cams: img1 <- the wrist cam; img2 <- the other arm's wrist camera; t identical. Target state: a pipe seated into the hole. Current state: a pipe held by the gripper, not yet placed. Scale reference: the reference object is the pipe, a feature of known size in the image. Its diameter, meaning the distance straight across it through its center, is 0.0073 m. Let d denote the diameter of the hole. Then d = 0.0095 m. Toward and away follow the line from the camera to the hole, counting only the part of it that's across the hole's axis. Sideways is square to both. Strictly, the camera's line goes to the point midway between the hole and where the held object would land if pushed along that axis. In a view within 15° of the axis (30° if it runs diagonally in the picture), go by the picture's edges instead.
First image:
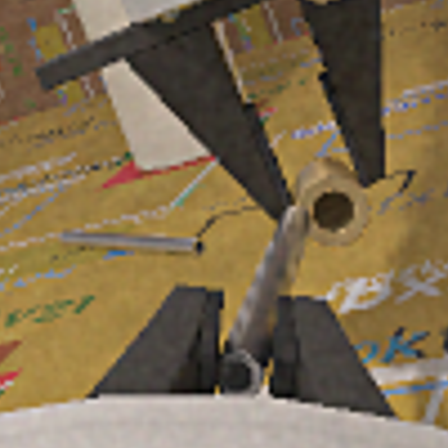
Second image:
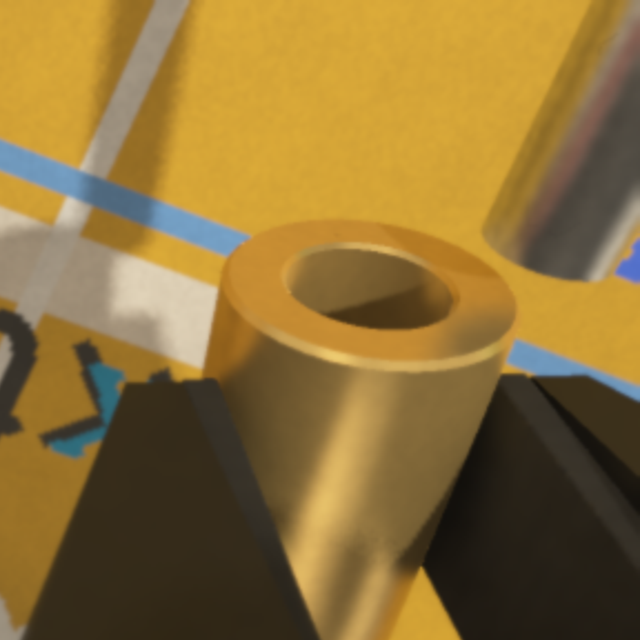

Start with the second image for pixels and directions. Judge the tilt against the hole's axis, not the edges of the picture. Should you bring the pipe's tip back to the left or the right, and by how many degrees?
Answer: The right, 6°
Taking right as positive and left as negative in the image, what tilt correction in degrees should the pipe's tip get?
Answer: 6°
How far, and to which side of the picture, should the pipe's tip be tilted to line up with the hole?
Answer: 6° to the right
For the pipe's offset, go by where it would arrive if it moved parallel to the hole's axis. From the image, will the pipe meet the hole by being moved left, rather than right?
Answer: Yes
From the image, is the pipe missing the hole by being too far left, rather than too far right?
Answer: No
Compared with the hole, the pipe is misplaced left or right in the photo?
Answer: Right
